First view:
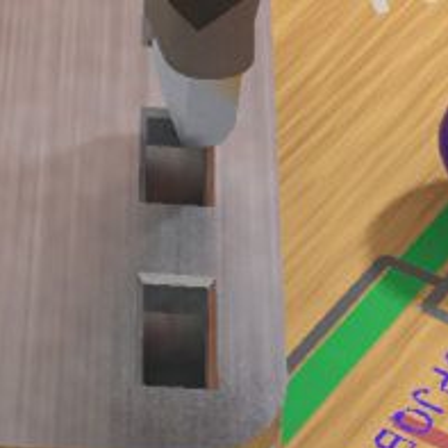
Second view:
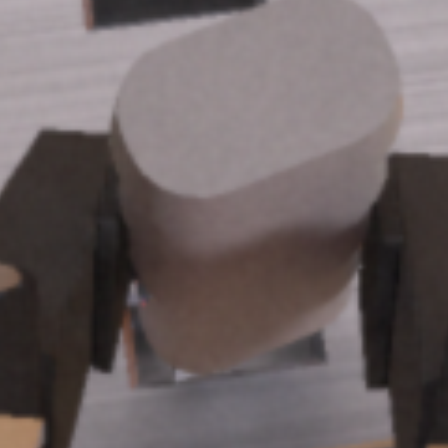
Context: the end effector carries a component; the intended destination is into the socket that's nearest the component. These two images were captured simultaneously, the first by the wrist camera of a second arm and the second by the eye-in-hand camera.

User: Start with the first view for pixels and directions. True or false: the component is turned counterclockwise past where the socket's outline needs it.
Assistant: True
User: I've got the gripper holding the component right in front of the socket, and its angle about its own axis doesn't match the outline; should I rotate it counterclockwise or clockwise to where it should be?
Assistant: Rotate it 15° clockwise.
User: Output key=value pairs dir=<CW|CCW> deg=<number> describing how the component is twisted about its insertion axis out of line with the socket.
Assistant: dir=CCW deg=15
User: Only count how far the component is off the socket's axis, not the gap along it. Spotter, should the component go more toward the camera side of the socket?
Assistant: Yes
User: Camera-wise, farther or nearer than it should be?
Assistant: Farther
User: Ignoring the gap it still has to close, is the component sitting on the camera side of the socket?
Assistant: No
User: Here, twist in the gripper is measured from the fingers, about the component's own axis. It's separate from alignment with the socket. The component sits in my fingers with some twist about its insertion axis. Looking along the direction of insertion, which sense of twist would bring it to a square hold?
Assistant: Clockwise
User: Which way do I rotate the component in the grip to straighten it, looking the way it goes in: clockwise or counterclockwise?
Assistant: clockwise
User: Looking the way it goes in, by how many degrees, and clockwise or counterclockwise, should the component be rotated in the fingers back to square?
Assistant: It should be rotated 27° clockwise back to square.
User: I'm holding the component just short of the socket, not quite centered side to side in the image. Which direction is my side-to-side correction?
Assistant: Leftward.
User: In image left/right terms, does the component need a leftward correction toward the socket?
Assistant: Yes
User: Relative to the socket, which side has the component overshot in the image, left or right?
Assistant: Right
